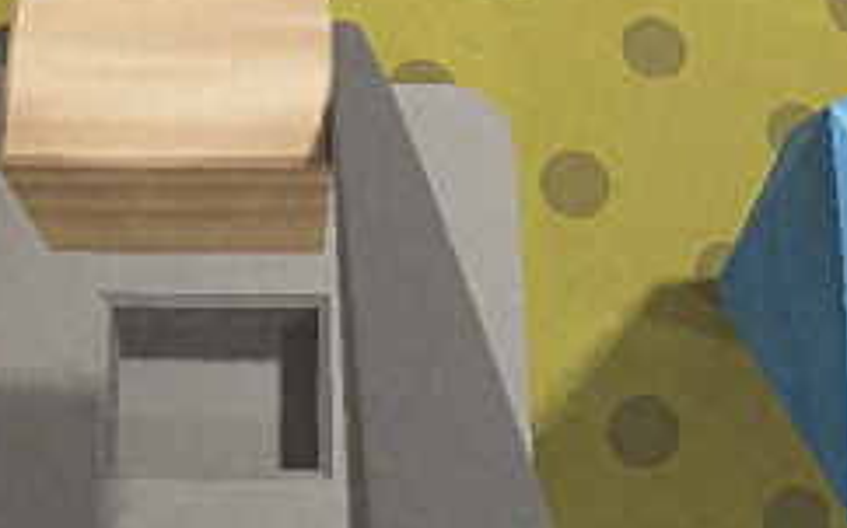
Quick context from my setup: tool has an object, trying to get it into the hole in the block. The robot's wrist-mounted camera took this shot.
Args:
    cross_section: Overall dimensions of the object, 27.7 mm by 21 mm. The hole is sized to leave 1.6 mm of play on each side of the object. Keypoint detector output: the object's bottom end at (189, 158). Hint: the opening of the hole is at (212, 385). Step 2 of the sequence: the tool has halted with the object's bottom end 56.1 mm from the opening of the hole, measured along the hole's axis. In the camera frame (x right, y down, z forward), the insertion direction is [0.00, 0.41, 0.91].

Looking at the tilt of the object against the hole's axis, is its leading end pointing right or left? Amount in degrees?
0 deg
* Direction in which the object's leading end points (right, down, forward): [0.00, 0.41, 0.91]
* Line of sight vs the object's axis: 21 deg
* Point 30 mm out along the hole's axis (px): (197, 343)
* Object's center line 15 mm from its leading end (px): (177, 102)
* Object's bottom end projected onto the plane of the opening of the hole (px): (217, 291)
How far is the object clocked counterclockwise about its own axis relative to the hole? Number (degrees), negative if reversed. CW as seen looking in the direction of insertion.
0
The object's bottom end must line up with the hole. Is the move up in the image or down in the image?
Down
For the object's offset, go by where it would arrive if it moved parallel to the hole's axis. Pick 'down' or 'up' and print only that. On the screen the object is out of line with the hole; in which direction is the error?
up
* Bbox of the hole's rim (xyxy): [102, 303, 320, 469]
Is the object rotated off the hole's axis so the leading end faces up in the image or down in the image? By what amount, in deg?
0 deg
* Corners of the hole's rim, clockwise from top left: (108, 303), (319, 304), (320, 469), (102, 466)
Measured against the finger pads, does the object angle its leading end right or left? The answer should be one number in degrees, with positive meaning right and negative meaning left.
0
